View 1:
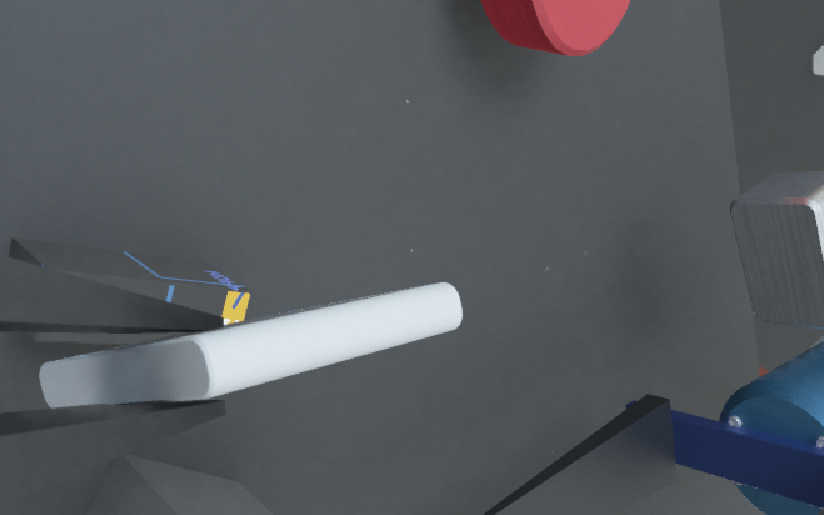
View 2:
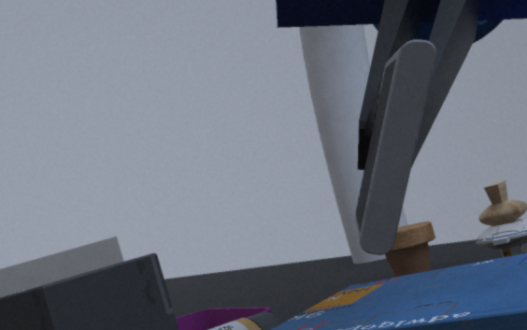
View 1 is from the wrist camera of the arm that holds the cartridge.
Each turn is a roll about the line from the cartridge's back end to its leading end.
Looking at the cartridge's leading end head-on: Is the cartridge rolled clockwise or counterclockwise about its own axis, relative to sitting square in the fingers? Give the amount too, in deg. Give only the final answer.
Clockwise, 4.1°
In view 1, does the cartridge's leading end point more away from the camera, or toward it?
Away
